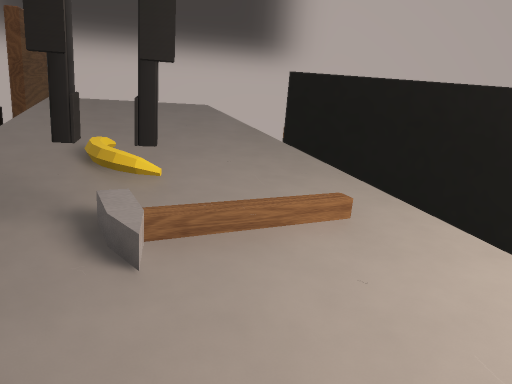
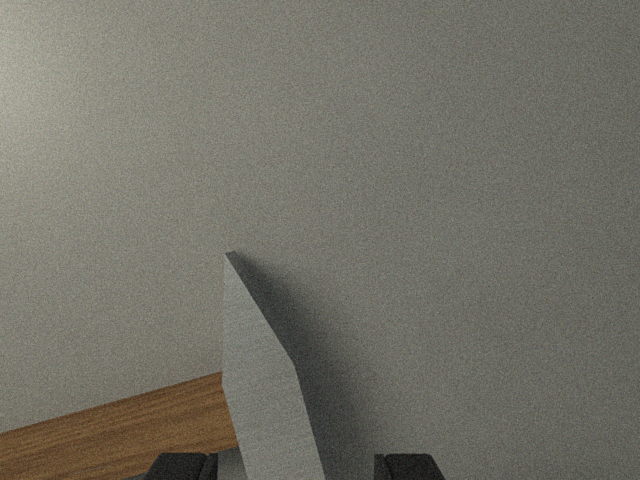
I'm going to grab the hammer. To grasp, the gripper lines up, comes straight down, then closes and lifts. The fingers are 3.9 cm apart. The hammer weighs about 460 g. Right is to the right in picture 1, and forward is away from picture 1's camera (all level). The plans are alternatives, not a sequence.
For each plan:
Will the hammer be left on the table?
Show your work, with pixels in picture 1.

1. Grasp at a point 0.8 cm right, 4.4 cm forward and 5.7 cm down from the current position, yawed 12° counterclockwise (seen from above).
Open fingertips: (112, 201) and (159, 199)
Their height above the table: 1.5 cm
Way in: a finger hits the hammer at (110, 194).
Answer: Yes

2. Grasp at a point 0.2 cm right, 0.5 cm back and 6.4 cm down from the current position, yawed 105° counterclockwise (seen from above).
Open fingertips: (106, 219) and (113, 238)
Their height above the table: 0.8 cm
Way in: a finger hits the hammer at (100, 199).
Answer: Yes
